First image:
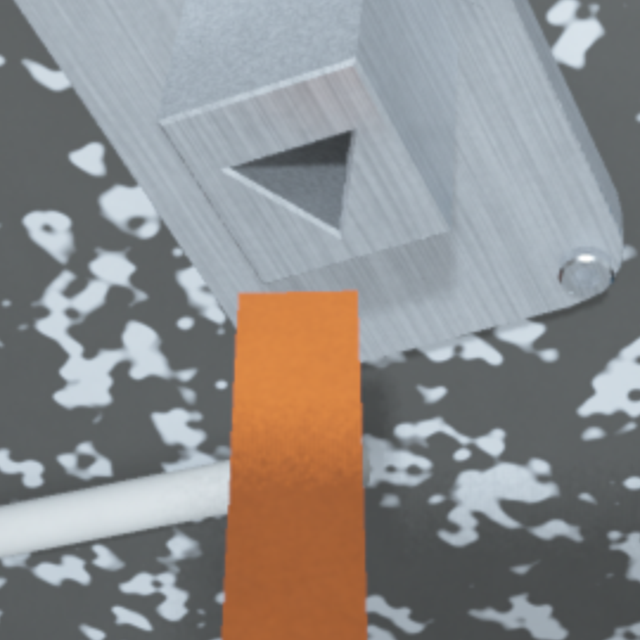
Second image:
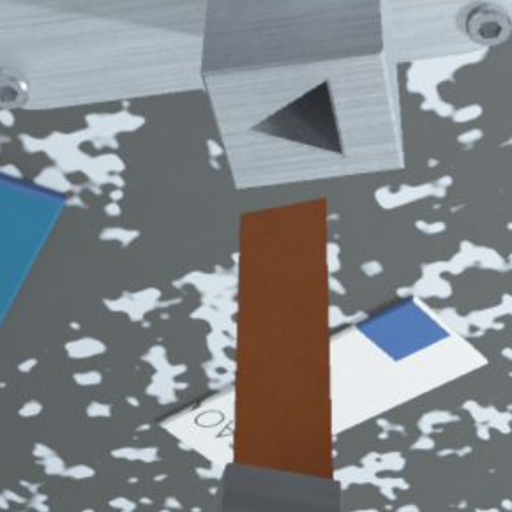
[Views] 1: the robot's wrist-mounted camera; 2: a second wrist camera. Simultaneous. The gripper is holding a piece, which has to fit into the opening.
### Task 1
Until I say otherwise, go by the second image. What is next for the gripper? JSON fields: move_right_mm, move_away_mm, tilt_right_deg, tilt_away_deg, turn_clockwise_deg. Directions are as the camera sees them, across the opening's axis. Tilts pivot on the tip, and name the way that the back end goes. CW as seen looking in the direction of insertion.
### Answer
{"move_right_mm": 1.7, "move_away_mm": -0.3, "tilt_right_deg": -1, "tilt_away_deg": -5, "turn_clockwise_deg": -24}
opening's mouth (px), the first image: [306, 180]
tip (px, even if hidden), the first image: [299, 313]
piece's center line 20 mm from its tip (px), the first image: [297, 495]
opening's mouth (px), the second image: [305, 124]
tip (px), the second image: [290, 218]
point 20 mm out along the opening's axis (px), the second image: [305, 247]
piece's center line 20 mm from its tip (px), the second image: [290, 372]
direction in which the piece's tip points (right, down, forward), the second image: [-0.04, -0.72, 0.69]
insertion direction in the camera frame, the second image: [-0.03, -0.66, 0.75]
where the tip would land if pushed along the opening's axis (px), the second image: [291, 125]
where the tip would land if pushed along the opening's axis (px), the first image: [314, 193]

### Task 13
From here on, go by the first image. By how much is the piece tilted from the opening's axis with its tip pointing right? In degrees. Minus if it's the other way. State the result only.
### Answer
-5

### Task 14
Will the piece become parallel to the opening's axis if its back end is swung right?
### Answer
no

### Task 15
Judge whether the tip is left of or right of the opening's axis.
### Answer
right

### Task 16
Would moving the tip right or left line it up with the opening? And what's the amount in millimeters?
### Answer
left, 0.9 mm
